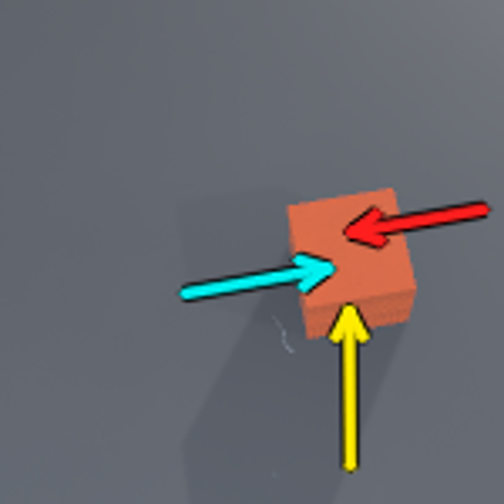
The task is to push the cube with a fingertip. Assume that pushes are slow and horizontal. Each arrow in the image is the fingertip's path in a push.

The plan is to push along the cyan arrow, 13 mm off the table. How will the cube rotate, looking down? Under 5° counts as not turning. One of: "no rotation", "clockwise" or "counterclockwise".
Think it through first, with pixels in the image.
The push goes from (185, 293) to (327, 268).
In the image, it goes mostly right.
The center of mass is at (349, 265).
The push's line passes through the center of mass.
Pushing right, through the center of mass, slides it with almost no turn.
Answer: no rotation
